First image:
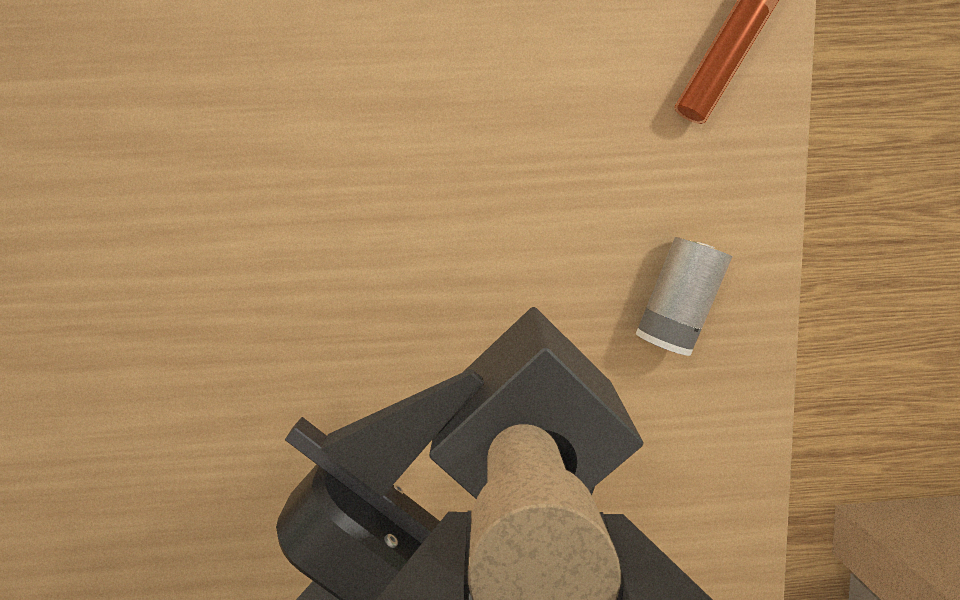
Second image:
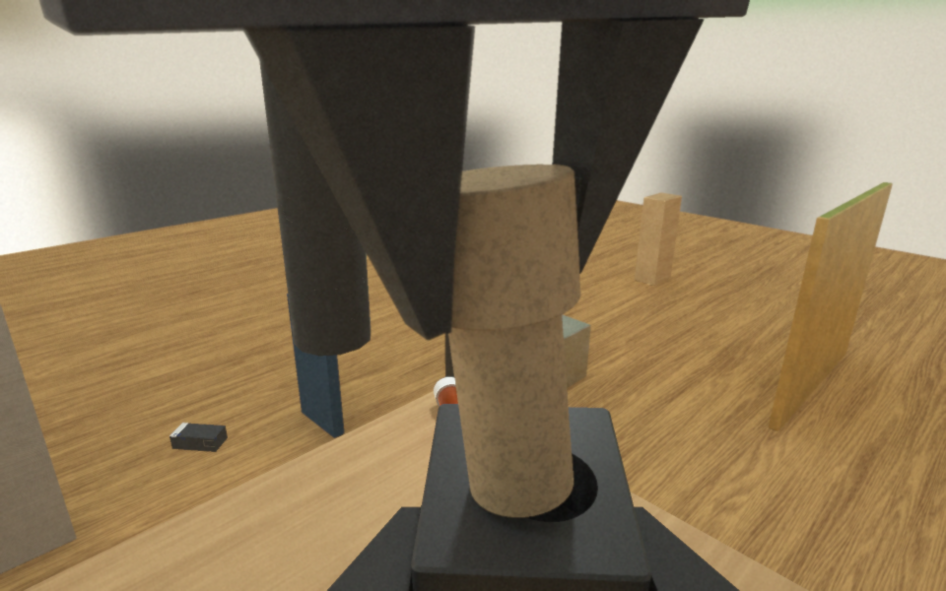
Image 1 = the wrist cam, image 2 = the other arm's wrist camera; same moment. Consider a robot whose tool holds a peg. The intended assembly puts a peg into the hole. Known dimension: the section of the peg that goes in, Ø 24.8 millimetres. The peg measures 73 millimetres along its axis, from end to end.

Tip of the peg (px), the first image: (523, 459)
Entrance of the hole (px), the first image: (540, 463)
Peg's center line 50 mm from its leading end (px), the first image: (535, 529)
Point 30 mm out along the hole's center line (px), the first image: (549, 515)
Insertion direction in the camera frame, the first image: [0.01, -0.24, 0.97]
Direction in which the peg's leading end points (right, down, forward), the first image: [0.01, -0.08, 1.00]
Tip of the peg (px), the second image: (521, 481)
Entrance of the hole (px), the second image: (545, 481)
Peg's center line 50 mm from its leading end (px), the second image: (500, 284)
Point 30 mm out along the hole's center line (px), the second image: (552, 379)
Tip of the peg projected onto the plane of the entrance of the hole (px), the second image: (521, 487)
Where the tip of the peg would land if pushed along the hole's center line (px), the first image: (523, 456)
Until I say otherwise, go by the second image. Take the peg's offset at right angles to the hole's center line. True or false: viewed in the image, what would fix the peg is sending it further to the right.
True
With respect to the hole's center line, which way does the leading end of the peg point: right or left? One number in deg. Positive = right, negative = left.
7
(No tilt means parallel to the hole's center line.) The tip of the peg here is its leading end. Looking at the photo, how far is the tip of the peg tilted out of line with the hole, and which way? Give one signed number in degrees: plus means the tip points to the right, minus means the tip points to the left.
7°
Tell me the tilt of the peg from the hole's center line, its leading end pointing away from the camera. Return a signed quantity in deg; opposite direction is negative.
-6
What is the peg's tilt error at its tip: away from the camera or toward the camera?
The tip is off by 6° toward the camera.
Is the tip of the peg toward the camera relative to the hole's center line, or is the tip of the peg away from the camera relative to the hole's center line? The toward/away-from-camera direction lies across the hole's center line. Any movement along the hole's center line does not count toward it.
Toward
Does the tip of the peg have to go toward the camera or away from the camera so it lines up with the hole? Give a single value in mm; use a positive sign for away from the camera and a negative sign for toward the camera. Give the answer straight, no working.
3.0
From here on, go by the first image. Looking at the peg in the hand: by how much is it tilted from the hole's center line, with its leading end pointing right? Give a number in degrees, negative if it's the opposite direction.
-1
